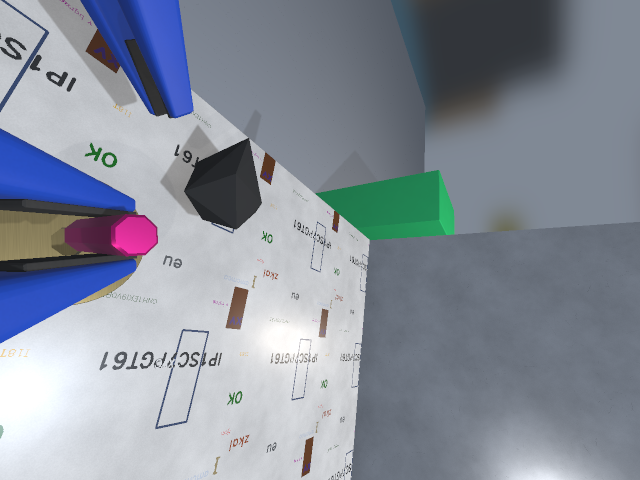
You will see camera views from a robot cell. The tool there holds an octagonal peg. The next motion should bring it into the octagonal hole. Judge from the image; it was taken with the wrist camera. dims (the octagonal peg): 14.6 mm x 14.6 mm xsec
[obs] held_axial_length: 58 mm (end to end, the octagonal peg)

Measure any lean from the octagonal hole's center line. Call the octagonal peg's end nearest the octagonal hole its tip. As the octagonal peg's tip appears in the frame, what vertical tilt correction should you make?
Tip tilted down

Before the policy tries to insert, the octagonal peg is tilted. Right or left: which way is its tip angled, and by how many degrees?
Right, 2 degrees

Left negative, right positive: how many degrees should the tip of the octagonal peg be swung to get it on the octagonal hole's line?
-2°
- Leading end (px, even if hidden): [84, 235]
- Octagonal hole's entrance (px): [70, 241]
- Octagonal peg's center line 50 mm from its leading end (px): [127, 235]
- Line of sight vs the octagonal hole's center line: 15°
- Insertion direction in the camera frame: [-0.84, 0.06, 0.54]
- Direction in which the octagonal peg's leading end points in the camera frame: [-0.82, -0.01, 0.58]
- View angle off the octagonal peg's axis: 14°

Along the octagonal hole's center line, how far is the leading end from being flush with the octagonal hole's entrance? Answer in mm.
Unclear from nearly end-on: probably 36 to 58 mm. A look from the side would settle it.
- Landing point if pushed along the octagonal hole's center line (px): [56, 240]
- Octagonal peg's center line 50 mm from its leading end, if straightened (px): [132, 225]
